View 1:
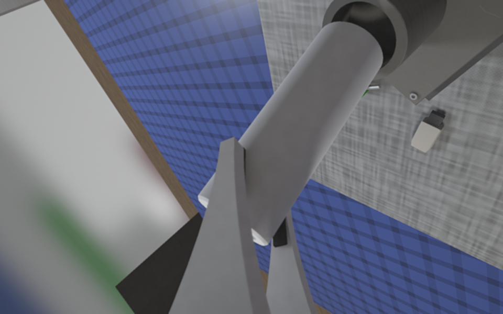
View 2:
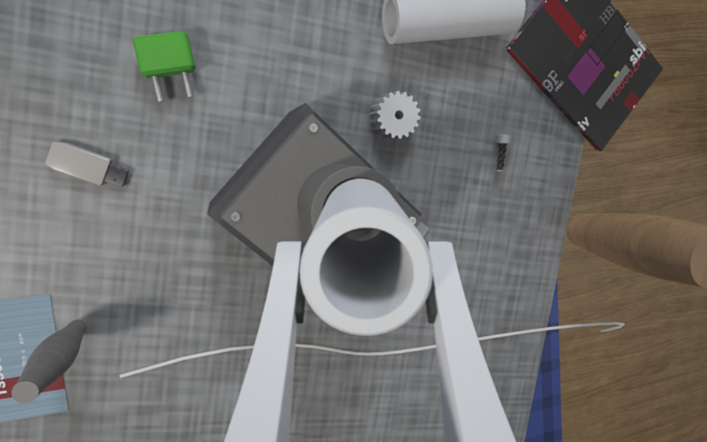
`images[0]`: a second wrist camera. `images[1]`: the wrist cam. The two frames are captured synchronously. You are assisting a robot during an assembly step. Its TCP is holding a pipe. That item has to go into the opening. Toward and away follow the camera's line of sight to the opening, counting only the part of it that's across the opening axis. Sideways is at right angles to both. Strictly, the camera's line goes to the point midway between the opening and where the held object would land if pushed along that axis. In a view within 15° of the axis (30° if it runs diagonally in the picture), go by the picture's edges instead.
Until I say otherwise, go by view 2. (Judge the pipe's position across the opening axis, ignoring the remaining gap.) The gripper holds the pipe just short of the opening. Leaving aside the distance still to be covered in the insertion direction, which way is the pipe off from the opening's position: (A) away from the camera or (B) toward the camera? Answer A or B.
B
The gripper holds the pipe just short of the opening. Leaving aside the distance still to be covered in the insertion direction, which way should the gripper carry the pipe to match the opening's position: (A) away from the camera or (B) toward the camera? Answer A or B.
A
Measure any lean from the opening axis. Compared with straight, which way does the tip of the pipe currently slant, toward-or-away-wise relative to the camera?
Away from the camera
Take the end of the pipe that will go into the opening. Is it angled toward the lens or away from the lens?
Away from the lens
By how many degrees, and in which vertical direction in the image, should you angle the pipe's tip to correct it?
7° down
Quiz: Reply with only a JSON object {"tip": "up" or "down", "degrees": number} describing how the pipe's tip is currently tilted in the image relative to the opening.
{"tip": "up", "degrees": 7}
